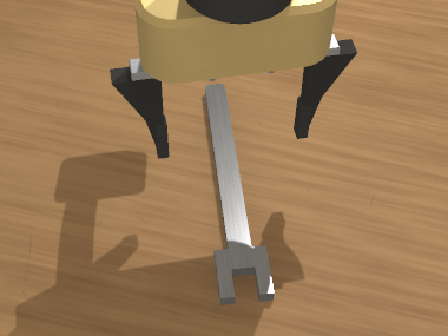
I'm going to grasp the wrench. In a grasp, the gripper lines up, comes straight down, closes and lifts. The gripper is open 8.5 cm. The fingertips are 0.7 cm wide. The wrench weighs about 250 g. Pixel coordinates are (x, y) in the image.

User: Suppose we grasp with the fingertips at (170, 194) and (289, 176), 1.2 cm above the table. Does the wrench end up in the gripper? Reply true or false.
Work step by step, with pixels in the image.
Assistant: Way in: clear.
Between the pads: nothing. They close 0.3 cm short of it.
Answer: false
